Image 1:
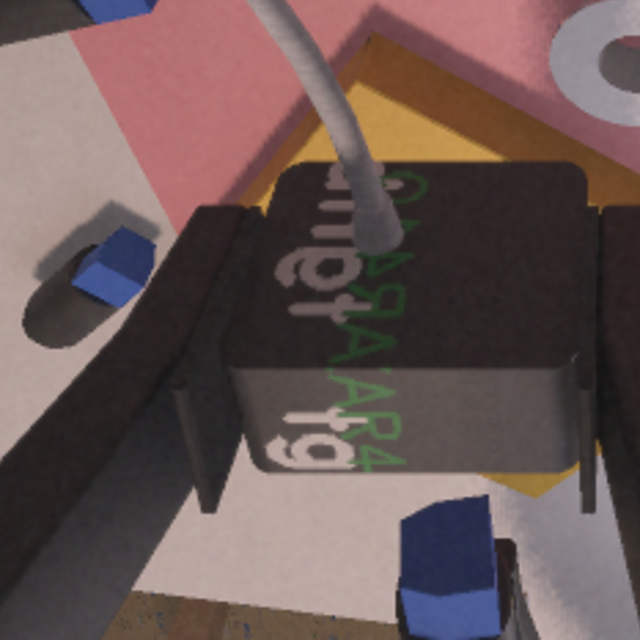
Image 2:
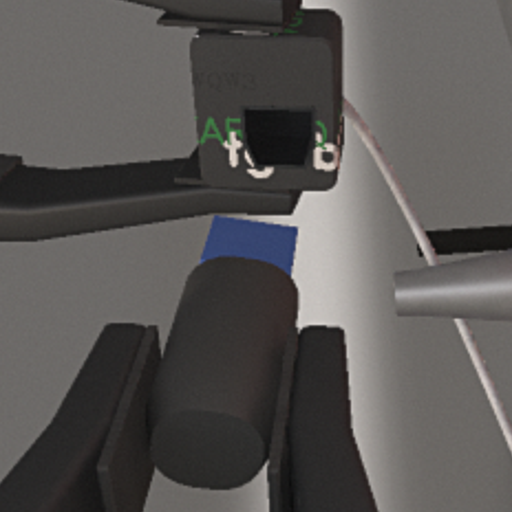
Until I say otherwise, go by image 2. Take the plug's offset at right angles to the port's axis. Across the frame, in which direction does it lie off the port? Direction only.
right
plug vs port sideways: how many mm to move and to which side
1.8 mm, left
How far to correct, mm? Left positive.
1.8 mm
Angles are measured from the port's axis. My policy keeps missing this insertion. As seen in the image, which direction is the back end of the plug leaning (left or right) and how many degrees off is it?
Right, 2.1 degrees
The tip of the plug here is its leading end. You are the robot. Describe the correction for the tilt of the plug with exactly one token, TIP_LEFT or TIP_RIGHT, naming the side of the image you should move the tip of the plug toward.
TIP_RIGHT
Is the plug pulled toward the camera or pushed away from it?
pulled
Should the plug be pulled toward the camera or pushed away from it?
pushed
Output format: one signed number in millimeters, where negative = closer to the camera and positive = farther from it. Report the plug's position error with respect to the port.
-2.7
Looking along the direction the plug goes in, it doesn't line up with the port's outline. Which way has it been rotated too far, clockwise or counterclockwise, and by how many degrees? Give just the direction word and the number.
clockwise 8.9
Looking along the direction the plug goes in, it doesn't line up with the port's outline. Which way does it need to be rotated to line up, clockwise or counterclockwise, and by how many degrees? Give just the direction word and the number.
counterclockwise 8.9
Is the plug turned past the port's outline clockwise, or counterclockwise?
clockwise
